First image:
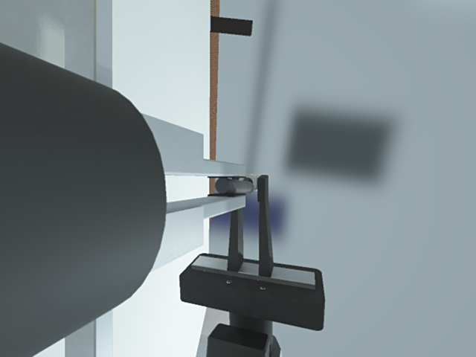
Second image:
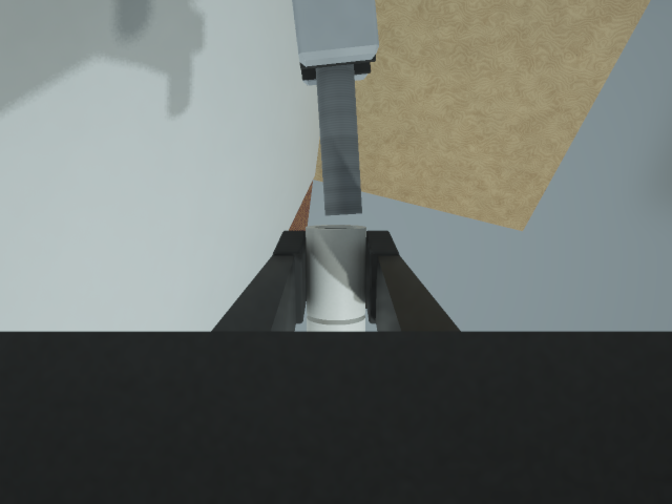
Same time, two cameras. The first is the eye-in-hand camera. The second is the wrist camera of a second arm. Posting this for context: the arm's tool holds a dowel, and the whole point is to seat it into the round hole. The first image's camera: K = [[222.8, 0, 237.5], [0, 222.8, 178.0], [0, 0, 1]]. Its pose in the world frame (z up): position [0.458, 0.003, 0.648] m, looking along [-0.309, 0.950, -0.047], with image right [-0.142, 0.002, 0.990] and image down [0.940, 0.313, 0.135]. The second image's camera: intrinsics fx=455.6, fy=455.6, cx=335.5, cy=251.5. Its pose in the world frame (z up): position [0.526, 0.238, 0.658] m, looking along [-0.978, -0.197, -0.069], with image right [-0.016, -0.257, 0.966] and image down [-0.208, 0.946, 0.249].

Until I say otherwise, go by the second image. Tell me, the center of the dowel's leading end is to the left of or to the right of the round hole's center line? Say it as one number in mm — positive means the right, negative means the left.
+2.3
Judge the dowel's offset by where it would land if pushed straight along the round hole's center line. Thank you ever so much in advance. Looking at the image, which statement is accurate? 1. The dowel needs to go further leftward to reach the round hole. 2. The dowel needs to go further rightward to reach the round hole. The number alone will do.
1
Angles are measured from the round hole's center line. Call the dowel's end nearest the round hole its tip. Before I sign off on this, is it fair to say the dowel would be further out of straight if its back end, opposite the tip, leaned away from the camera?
Yes
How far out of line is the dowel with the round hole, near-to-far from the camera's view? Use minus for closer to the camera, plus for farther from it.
-3.6 mm
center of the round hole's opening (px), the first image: [247, 183]
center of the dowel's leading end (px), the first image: [248, 187]
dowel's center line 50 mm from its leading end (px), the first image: [227, 185]
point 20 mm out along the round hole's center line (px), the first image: [241, 183]
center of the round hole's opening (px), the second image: [336, 227]
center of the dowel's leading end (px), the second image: [343, 214]
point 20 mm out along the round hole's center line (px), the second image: [336, 158]
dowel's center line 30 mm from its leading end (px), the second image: [337, 107]
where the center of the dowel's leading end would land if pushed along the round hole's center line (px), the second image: [343, 228]
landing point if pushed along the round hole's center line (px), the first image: [249, 187]
